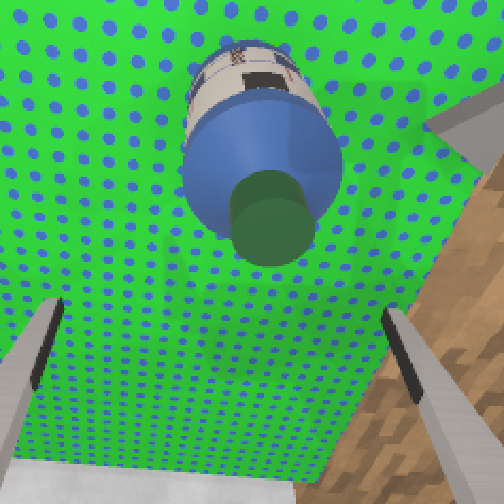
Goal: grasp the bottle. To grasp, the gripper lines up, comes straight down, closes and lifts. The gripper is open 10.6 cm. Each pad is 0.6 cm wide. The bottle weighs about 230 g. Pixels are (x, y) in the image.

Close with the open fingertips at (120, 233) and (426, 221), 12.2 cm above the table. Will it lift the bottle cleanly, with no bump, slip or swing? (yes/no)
yes
